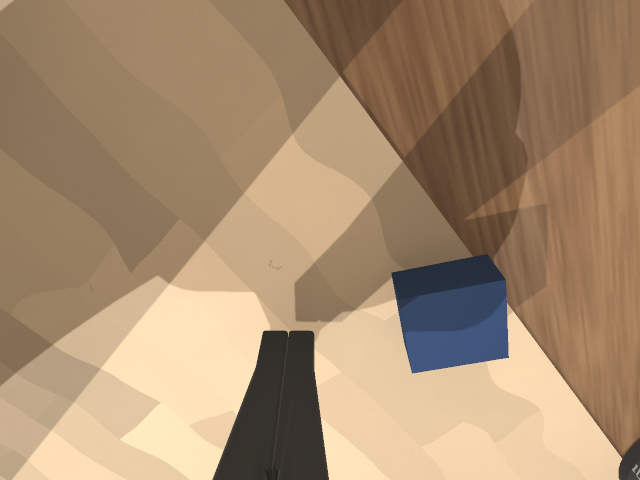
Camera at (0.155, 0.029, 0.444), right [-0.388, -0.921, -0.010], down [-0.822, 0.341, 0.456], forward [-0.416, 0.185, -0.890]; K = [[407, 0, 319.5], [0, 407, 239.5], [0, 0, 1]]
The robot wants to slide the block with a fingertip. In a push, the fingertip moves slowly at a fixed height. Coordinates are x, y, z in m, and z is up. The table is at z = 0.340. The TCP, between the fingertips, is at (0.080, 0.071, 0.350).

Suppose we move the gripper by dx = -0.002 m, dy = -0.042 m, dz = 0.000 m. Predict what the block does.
It slides, and turns clockwise by about 15° (seen from above).

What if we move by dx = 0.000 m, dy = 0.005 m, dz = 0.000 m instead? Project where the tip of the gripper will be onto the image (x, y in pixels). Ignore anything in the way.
(273, 354)
